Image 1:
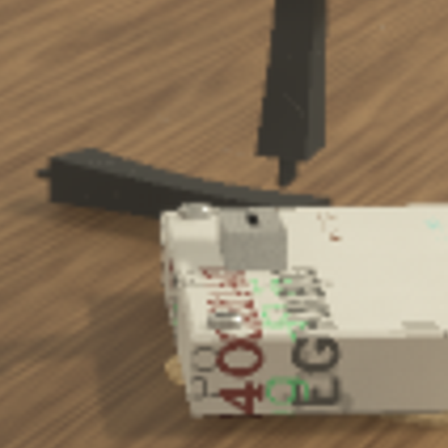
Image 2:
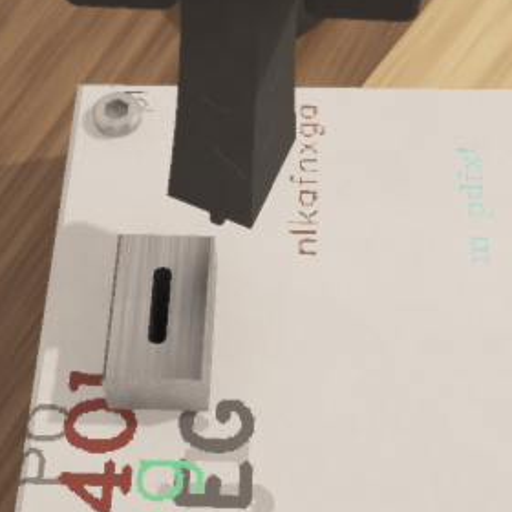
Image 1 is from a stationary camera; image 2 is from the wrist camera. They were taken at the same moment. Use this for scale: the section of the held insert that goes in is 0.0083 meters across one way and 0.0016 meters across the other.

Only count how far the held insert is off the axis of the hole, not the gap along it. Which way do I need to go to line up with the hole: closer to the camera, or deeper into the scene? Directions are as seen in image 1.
Closer to the camera.
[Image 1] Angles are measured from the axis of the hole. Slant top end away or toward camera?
away
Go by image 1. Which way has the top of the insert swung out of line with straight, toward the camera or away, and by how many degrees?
Toward the camera, 2°
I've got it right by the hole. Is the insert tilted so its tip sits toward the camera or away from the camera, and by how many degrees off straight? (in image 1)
Tip away from the camera, 2°
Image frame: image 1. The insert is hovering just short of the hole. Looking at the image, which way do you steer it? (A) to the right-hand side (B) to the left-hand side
B
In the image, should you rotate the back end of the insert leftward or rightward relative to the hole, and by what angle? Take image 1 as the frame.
Leftward, 4°
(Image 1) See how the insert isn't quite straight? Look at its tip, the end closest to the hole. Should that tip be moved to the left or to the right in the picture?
Right
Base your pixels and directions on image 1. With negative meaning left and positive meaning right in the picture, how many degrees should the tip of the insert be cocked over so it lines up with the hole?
4°
